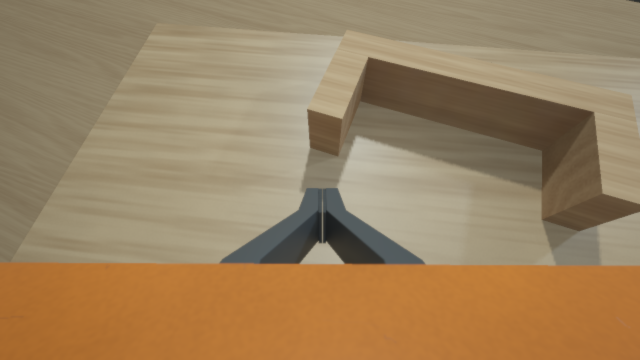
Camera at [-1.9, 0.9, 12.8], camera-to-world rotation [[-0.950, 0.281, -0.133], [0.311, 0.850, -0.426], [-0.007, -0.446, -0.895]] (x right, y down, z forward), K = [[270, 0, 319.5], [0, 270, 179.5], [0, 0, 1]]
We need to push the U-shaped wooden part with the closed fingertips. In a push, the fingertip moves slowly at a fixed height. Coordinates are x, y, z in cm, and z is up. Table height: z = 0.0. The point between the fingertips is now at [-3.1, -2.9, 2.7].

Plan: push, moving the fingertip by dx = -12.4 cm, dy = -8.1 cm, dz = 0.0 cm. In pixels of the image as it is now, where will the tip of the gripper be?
[479, 19]

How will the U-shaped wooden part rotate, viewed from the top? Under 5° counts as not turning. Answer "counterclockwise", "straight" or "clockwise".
clockwise

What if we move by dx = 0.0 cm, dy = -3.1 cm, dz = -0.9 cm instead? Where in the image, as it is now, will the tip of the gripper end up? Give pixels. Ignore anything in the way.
[301, 152]

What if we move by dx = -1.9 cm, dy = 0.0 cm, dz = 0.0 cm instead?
[366, 189]
